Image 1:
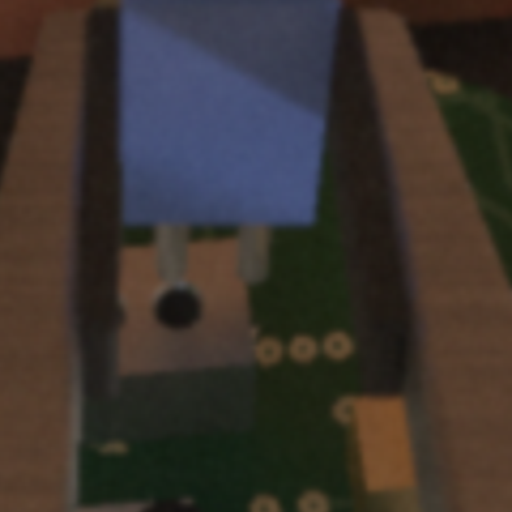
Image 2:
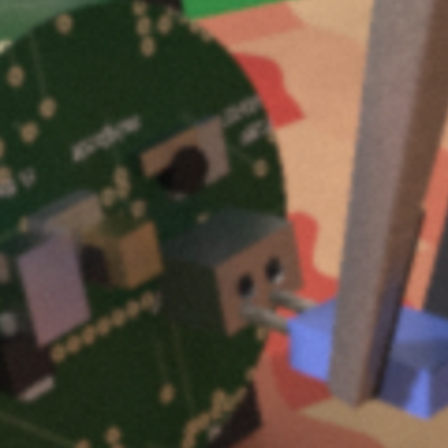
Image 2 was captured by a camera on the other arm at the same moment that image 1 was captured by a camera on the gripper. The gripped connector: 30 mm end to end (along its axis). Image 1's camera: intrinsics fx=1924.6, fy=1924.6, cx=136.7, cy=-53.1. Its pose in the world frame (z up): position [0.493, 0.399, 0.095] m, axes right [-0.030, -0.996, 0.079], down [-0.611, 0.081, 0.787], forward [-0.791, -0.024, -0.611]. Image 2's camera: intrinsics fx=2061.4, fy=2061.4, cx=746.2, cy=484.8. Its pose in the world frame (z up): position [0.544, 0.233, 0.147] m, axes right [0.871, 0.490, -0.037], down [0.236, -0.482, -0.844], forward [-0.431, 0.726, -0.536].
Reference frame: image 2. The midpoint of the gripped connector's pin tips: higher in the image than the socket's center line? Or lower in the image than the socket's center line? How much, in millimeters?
3 mm lower
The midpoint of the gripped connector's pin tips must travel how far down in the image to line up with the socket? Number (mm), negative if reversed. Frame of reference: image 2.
-3
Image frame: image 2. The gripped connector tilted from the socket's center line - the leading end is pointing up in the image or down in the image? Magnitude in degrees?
5° up
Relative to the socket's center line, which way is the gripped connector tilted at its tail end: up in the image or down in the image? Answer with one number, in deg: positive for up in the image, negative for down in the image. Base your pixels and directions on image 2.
-5
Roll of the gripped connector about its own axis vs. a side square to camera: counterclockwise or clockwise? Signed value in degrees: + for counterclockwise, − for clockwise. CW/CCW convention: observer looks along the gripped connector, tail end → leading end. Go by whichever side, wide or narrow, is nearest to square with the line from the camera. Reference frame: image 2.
34
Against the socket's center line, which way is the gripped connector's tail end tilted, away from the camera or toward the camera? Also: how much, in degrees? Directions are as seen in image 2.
1° away
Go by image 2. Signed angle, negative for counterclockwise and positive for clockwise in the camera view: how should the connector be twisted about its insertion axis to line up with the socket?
-4°
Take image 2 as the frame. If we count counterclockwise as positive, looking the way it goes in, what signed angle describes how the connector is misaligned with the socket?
-4°
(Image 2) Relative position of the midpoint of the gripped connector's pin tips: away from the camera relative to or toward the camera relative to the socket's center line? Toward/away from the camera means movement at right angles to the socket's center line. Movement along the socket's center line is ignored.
Toward
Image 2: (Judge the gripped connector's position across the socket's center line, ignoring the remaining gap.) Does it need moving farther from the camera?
Yes.
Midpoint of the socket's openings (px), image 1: (139, 308)
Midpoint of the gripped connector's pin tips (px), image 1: (211, 270)
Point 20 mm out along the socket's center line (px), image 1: (129, 146)
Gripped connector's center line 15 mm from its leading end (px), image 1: (219, 128)
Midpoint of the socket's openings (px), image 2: (261, 278)
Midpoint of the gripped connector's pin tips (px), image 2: (259, 303)
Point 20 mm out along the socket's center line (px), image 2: (392, 311)
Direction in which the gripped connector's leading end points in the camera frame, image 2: [-0.85, -0.31, 0.42]
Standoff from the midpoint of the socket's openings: 4 mm
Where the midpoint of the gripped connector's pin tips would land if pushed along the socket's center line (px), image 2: (235, 297)
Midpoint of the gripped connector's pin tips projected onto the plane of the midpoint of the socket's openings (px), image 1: (211, 296)
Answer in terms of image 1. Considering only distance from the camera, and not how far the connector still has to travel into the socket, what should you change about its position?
Move it closer to the camera
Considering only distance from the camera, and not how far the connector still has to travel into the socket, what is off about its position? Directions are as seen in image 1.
It is too far from the camera
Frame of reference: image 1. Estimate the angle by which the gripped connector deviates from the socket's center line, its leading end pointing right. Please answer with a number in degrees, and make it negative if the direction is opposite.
-2
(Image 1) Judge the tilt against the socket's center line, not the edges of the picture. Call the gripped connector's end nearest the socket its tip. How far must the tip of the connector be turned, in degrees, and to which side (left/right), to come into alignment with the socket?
2 degrees, right
